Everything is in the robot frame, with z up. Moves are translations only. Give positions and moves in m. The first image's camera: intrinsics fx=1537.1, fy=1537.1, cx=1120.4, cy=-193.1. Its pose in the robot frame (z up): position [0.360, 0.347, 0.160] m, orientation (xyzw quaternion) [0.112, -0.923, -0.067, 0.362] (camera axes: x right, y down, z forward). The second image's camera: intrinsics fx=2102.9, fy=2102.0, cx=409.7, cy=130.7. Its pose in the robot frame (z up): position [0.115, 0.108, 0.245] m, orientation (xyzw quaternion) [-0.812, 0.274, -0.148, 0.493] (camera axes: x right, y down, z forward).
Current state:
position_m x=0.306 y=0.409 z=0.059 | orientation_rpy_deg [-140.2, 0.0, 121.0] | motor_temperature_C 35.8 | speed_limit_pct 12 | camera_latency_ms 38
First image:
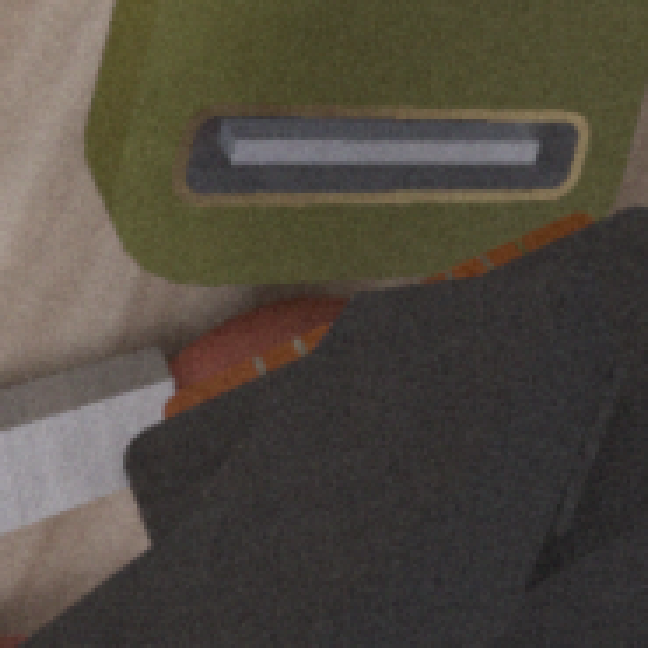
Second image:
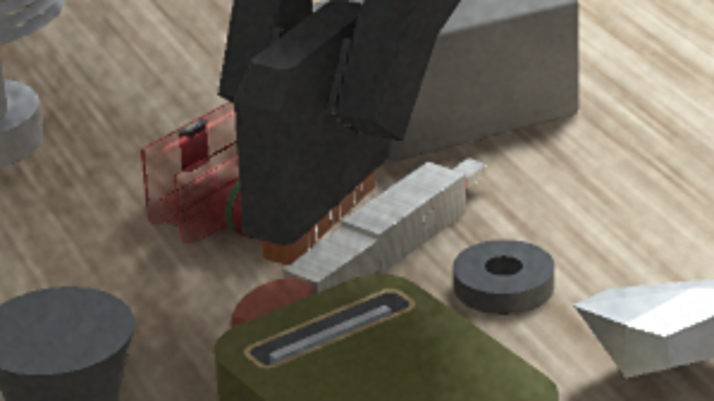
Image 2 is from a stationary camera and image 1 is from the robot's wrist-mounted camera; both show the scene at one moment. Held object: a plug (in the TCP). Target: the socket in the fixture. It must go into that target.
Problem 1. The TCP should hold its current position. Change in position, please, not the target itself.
x=0.000 y=0.000 z=0.000

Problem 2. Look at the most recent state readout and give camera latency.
38 ms
